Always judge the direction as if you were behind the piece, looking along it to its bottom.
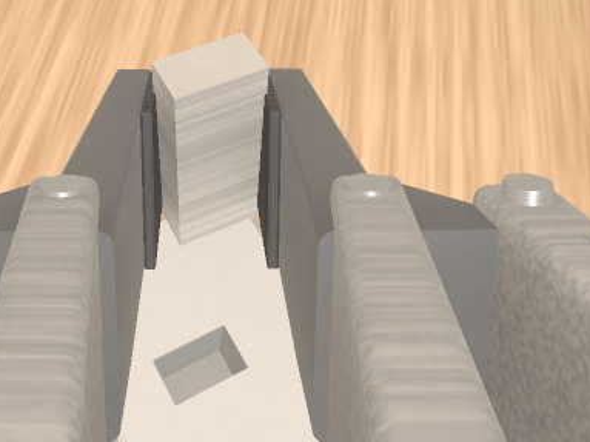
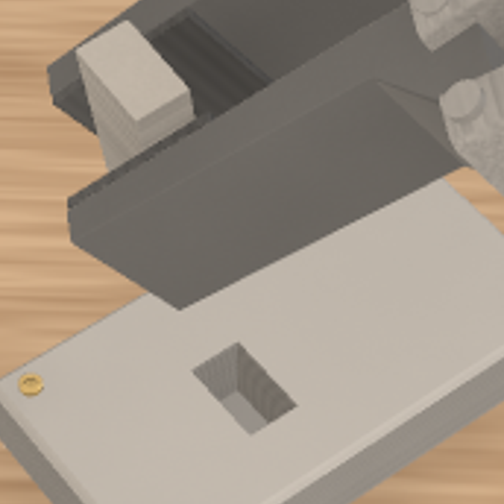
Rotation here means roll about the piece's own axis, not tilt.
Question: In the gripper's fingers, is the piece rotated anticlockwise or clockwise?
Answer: anticlockwise
